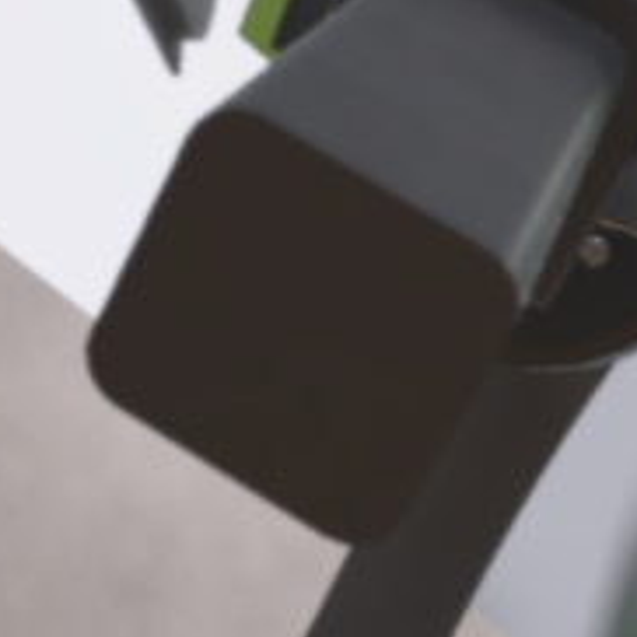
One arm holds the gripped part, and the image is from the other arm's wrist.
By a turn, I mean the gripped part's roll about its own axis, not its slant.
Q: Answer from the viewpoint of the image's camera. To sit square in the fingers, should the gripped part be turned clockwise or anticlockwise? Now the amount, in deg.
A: anticlockwise, 15°
